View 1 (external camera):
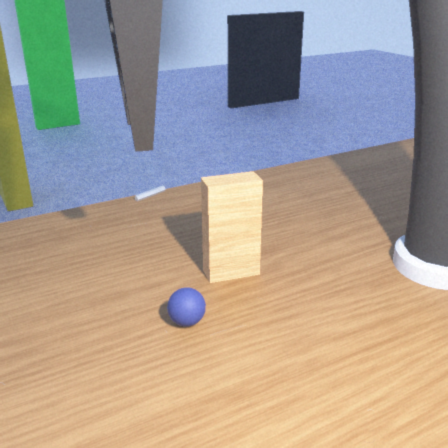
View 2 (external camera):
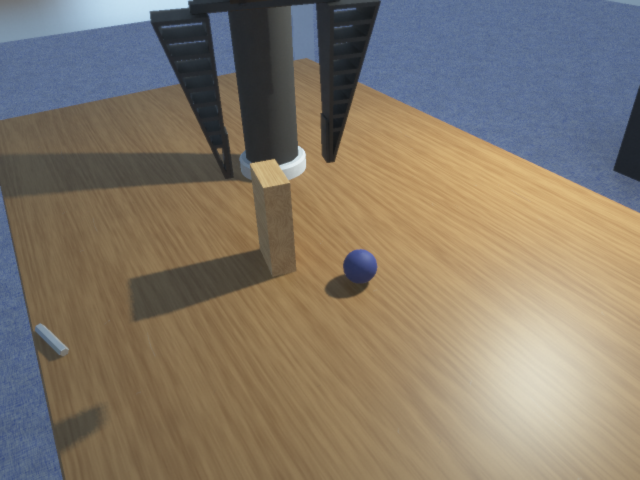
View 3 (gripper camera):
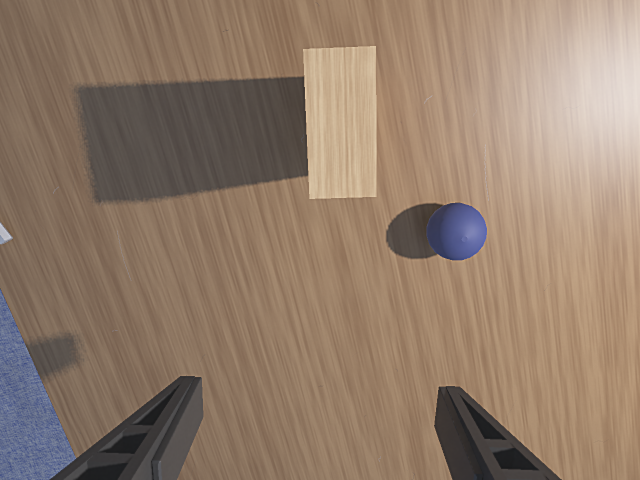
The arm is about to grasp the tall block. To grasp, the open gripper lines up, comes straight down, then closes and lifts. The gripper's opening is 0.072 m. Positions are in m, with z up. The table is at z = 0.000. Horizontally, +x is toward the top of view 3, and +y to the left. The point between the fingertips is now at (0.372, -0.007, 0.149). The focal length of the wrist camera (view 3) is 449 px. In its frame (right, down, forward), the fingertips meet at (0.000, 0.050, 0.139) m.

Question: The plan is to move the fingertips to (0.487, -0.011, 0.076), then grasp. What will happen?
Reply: It slips out as the fingers close.

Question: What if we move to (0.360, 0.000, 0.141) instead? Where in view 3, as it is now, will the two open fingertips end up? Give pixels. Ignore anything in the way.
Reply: (191, 414) and (406, 422)

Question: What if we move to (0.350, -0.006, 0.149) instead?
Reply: (204, 454) and (427, 463)

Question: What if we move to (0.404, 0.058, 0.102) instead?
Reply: (67, 251) and (248, 258)

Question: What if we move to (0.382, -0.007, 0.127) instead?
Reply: (218, 334) and (423, 342)
